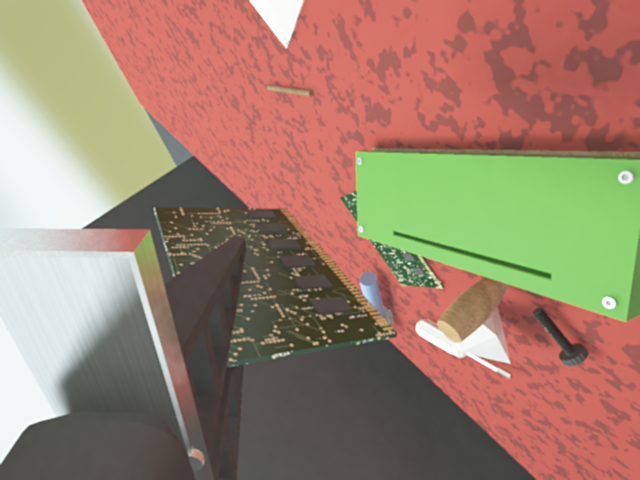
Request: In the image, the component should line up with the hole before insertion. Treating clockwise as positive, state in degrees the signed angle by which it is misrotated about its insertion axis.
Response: +17°
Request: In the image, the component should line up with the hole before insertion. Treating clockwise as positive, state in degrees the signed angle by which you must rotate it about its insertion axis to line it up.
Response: -17°
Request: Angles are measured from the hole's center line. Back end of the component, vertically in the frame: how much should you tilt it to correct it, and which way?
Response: 8°, down
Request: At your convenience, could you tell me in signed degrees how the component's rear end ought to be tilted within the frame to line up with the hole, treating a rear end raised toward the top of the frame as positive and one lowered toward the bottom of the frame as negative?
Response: -8°
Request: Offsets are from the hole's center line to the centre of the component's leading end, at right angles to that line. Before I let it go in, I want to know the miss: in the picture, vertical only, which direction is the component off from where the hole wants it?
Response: Up
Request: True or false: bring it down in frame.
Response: True
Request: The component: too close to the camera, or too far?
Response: Too close
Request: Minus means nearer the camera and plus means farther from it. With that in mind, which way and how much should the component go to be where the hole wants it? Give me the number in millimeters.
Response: +2.9 mm
